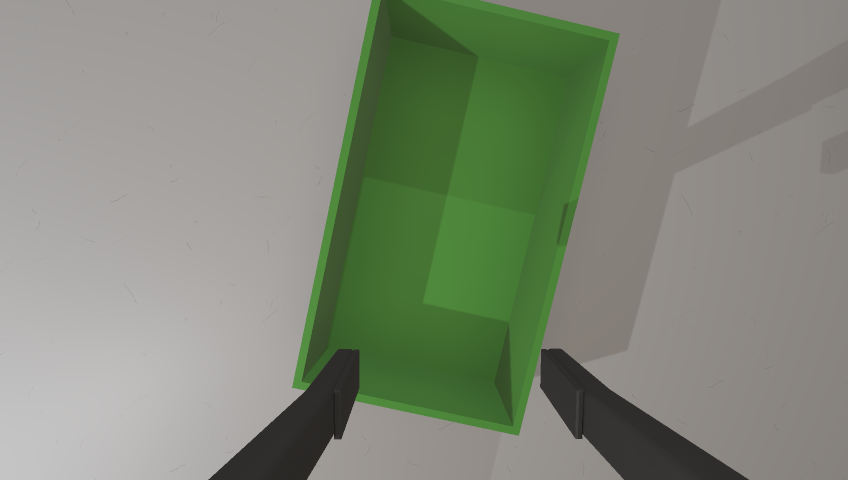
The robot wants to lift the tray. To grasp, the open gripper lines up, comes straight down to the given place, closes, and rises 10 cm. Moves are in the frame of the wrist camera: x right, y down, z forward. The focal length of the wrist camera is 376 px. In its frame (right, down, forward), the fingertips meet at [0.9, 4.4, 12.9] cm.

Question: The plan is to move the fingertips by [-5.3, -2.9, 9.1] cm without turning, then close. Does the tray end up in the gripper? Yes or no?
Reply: Yes

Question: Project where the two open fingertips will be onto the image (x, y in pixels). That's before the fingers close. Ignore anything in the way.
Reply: [296, 266] and [402, 266]

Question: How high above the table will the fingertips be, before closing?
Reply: 1.5 cm

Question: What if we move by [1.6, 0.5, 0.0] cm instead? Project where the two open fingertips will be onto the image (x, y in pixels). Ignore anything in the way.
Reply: [407, 382] and [588, 381]

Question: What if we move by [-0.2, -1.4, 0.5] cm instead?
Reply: [356, 323] and [530, 323]
